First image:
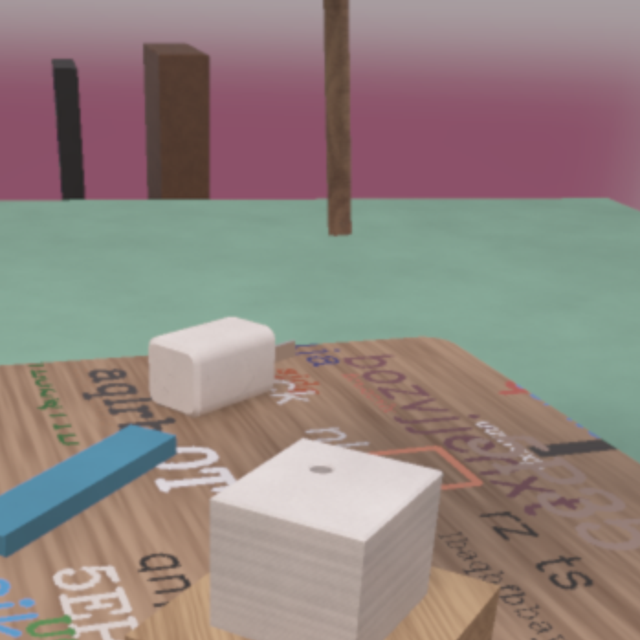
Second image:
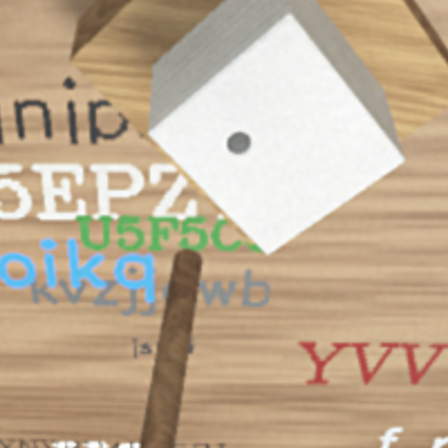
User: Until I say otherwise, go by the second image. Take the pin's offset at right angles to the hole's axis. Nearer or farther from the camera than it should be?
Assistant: nearer
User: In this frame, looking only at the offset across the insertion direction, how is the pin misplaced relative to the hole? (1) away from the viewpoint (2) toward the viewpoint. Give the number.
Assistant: 2
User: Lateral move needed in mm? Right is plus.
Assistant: 9.3 mm
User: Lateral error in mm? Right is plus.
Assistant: -9.3 mm
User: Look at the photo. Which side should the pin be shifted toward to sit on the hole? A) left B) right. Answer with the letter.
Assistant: B
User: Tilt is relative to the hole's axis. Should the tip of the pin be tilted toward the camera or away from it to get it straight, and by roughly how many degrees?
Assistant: Away from the camera, 2.6°
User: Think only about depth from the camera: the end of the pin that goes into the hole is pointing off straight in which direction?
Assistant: Toward the camera
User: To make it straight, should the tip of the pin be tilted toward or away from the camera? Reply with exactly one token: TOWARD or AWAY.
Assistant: AWAY
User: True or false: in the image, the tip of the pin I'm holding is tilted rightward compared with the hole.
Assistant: True
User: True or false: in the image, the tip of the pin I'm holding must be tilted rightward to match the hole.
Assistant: False
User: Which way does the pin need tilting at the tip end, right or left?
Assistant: Left
